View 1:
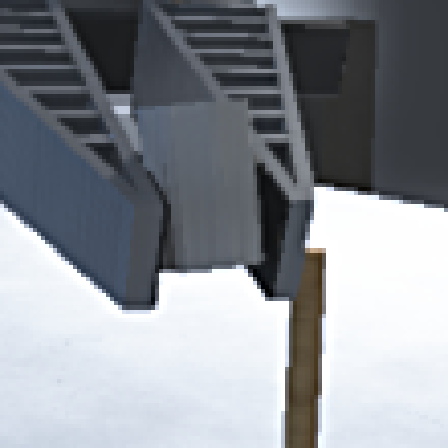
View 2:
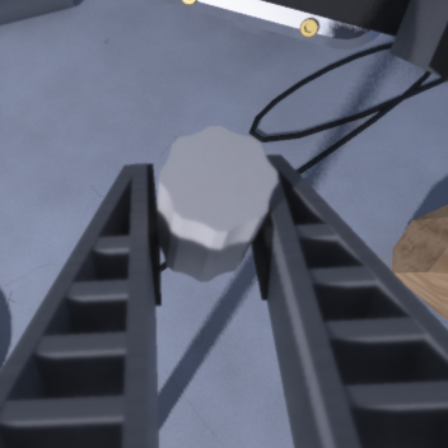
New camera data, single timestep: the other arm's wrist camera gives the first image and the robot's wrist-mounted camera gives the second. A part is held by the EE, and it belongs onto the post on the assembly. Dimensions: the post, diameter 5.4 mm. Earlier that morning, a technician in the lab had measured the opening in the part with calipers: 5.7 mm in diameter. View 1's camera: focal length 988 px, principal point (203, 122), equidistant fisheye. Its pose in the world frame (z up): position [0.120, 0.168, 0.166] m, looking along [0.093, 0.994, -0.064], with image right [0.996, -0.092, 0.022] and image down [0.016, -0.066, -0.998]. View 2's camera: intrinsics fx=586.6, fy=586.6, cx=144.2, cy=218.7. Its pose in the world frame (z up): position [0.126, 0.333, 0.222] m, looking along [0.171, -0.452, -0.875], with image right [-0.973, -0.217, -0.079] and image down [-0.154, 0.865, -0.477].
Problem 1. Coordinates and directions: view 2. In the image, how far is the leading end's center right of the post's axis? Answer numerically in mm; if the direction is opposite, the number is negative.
+21.6
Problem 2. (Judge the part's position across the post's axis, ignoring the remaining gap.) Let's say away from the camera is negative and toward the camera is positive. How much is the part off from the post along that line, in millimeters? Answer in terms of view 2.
-7.9 mm
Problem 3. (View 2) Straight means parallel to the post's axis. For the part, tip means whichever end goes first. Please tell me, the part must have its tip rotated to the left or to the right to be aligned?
To the right.
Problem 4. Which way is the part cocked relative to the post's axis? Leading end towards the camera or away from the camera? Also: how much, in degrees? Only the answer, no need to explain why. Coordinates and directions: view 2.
Away, 6.7°
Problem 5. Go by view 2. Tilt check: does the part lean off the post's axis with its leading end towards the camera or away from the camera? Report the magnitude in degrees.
Away, 6.7°
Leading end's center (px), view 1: (208, 264)
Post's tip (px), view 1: (309, 248)
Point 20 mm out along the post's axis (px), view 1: (313, 112)
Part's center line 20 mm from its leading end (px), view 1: (193, 109)
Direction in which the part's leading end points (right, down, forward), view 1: [0.09, 1.00, 0.00]
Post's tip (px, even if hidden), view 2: (74, 317)
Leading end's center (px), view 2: (201, 237)
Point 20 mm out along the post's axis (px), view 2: (43, 262)
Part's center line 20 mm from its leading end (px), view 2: (218, 179)
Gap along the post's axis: 1.1 mm
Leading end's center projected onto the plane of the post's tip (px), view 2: (201, 240)
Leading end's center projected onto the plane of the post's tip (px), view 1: (208, 272)
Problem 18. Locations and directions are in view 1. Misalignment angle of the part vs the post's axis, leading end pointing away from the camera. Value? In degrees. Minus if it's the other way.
-3.4
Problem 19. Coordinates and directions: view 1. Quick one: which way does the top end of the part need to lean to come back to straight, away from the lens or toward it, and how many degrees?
Toward the lens, 3.4°
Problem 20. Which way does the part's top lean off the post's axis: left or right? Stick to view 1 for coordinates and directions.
Left
